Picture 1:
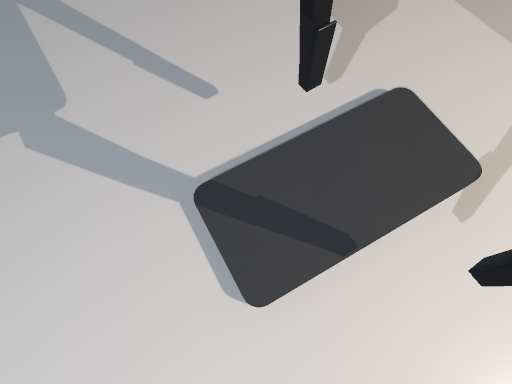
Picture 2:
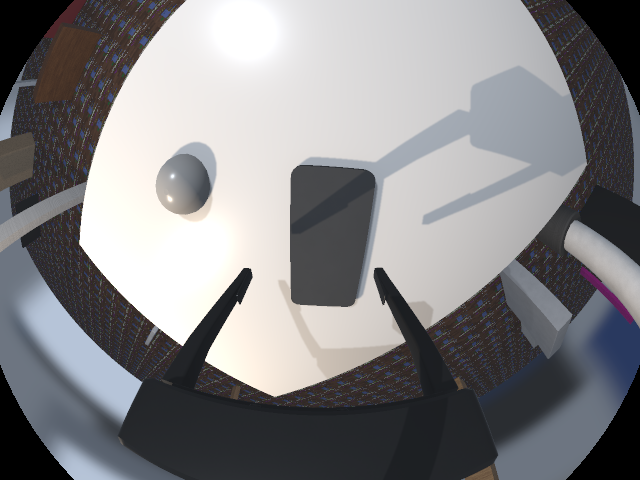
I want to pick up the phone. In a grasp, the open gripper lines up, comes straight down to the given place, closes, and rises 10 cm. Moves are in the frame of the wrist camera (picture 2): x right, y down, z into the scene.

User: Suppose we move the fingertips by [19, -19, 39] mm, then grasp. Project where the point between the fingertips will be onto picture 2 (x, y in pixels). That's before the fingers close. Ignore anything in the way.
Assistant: [332, 249]

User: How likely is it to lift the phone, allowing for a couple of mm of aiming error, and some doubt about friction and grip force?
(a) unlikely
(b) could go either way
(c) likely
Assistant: c
